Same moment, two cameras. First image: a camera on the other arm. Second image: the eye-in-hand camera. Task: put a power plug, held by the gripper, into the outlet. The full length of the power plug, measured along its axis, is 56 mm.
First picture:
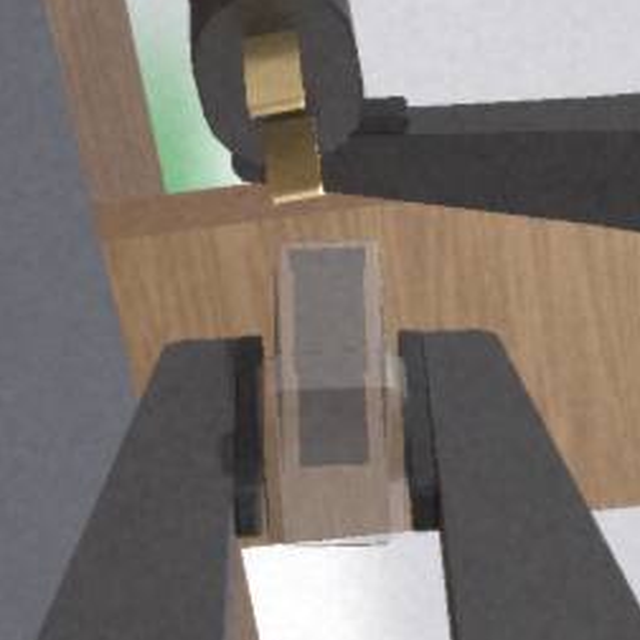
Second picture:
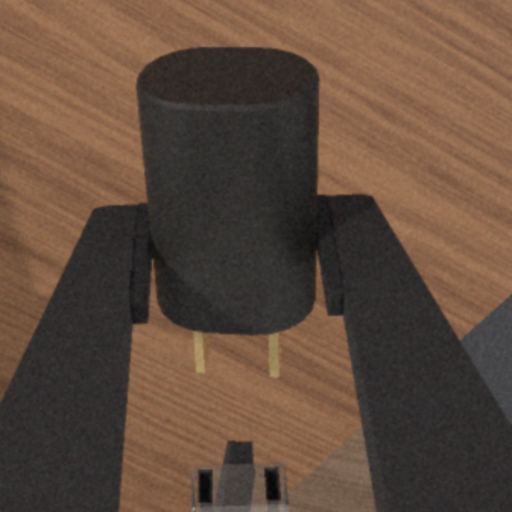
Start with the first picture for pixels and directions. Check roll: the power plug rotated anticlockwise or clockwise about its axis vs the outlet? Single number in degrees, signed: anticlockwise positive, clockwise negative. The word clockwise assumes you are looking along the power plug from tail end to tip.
-8
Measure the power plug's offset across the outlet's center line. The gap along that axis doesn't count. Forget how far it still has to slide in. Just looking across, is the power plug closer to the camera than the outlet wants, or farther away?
farther away
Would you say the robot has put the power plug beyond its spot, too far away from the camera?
Yes
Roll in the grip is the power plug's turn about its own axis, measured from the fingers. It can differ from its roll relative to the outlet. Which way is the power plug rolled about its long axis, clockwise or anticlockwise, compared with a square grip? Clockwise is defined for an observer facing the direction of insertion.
Clockwise
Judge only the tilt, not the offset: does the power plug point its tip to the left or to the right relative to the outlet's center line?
Right
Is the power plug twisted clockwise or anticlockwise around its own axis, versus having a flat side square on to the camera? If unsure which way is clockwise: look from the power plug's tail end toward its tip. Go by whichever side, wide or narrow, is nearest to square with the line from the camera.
Clockwise
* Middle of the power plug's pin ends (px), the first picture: [286, 153]
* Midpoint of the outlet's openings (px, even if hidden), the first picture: [328, 306]
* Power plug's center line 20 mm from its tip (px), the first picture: [276, 59]
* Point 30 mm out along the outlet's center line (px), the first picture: [322, 134]
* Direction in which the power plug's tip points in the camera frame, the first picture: [0.06, 0.66, -0.74]
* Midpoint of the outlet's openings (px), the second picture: [238, 484]
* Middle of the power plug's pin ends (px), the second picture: [238, 364]
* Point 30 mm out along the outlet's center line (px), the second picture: [232, 373]
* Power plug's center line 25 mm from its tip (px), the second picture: [234, 248]
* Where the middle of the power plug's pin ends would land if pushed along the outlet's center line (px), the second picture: [243, 466]
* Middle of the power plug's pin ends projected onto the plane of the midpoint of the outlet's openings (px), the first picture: [287, 316]
